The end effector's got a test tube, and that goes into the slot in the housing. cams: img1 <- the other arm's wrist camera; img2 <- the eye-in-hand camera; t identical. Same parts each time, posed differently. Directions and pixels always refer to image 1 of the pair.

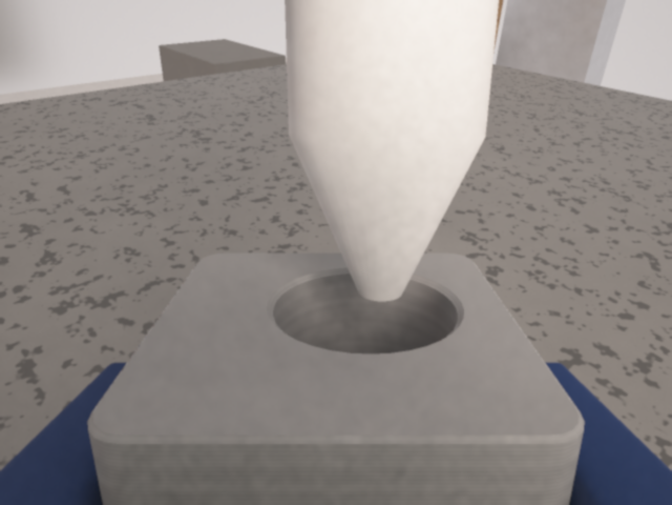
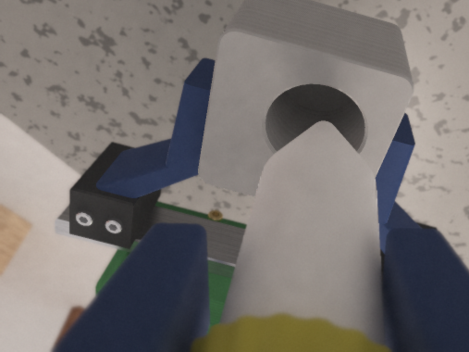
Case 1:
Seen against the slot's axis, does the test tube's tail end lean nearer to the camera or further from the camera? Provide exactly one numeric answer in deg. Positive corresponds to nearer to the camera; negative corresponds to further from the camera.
0

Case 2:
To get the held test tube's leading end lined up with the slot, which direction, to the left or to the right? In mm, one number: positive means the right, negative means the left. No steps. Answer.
-1.8
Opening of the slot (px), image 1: [364, 303]
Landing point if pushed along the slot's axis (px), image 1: [380, 299]
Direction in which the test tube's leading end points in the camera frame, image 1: [0.00, 0.94, 0.34]

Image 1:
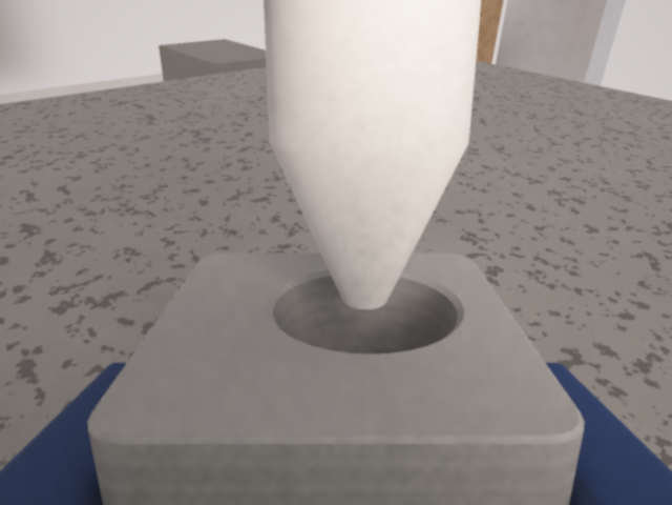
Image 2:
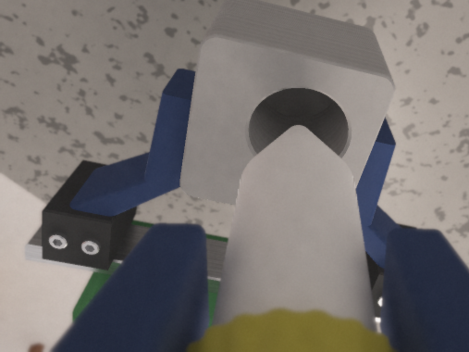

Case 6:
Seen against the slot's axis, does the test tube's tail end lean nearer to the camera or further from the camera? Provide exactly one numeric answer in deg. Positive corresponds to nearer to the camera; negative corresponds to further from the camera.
0

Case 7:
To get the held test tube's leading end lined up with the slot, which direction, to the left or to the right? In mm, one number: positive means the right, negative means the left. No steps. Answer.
0.0
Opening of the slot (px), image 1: [364, 303]
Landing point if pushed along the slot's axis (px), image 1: [364, 303]
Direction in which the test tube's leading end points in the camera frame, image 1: [0.00, 0.94, 0.34]

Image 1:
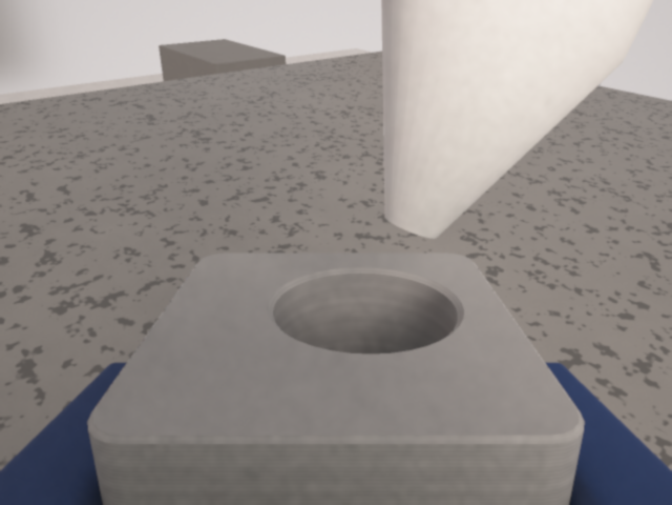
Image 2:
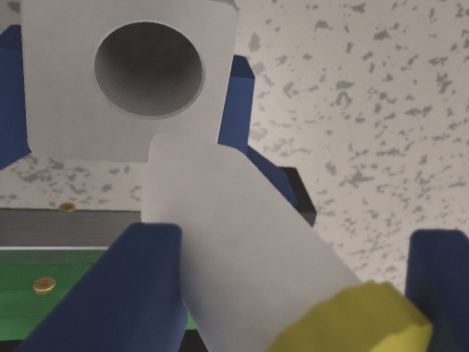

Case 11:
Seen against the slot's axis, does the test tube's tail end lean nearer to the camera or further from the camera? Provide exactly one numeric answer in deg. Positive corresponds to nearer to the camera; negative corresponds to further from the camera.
-5

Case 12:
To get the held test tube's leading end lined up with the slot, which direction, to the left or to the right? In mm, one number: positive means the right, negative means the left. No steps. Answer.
-4.5
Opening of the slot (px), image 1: [364, 303]
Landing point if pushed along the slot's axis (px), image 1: [404, 342]
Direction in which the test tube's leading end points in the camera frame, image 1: [-0.34, 0.90, 0.27]
